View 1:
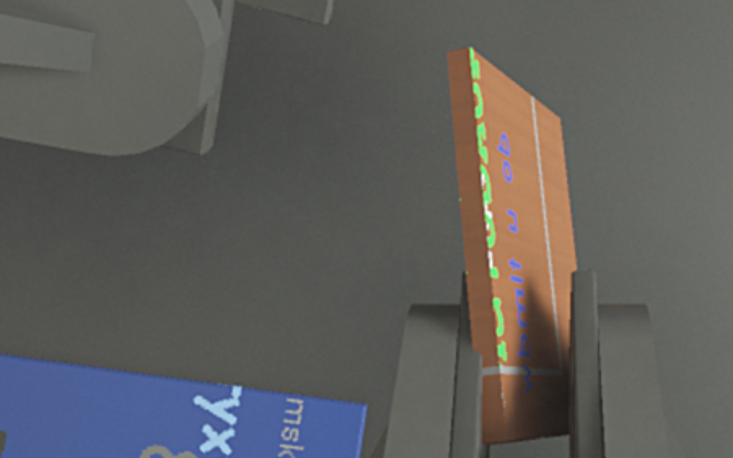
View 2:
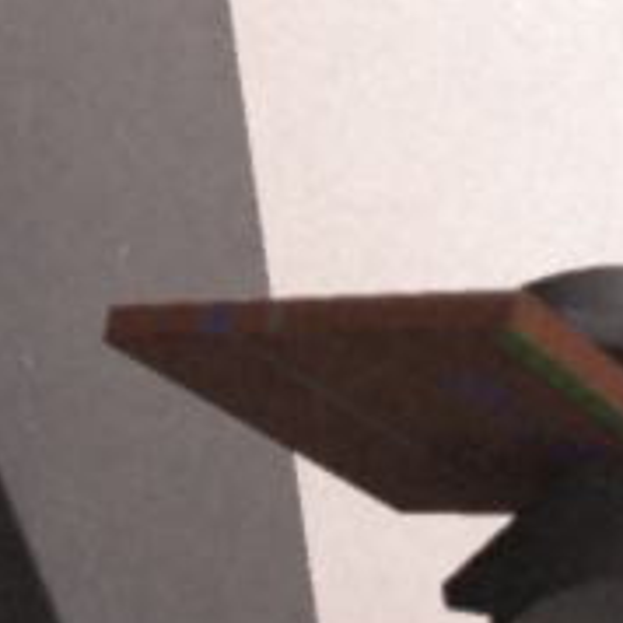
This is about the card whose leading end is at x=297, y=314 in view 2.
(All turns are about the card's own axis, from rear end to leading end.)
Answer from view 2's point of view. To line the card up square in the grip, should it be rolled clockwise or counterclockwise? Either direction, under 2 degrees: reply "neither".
Counterclockwise

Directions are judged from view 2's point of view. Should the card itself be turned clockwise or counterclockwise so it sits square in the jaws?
Counterclockwise

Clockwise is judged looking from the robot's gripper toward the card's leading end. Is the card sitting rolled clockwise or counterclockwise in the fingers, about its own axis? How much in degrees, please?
Counterclockwise, 19 degrees
